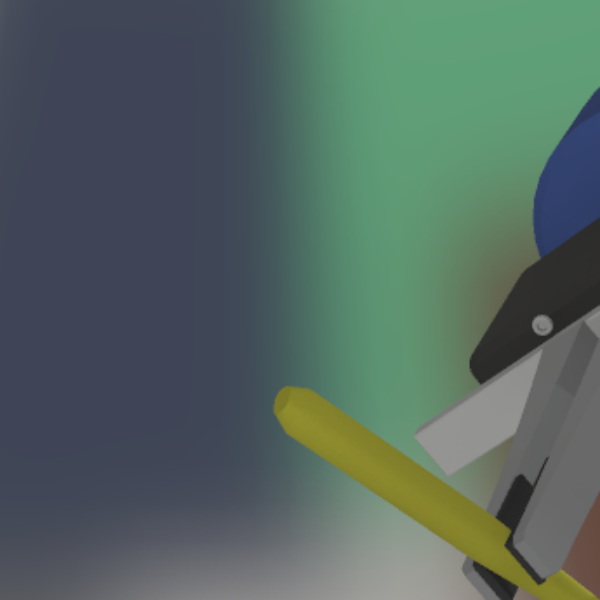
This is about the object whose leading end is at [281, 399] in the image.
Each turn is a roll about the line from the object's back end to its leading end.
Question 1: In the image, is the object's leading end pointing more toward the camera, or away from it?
Toward
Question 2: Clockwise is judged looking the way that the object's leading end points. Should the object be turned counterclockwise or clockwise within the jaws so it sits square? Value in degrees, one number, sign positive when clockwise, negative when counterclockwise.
2.9
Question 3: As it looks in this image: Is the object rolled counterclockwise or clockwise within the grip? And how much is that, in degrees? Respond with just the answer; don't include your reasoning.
Clockwise, 2.9°
